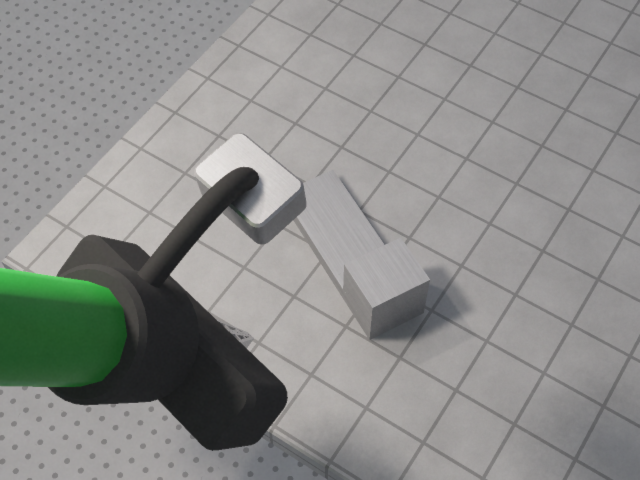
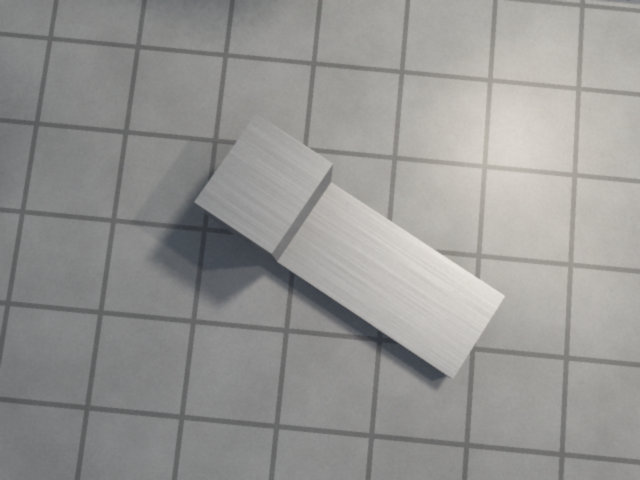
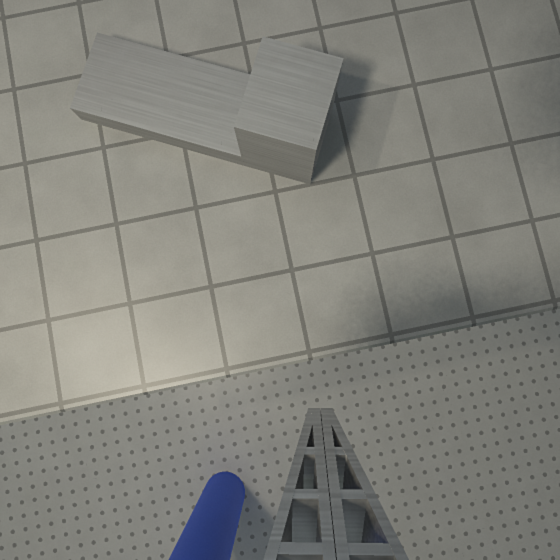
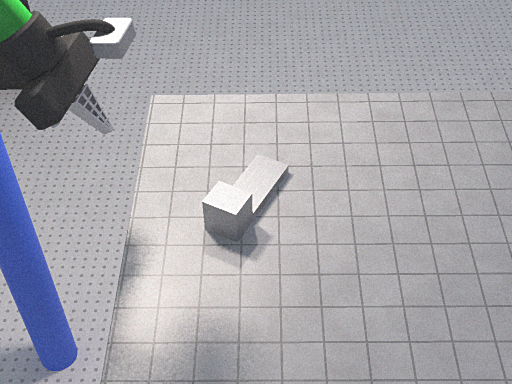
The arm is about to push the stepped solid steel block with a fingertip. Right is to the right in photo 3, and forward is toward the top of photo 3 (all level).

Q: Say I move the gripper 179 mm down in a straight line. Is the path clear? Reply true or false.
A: false
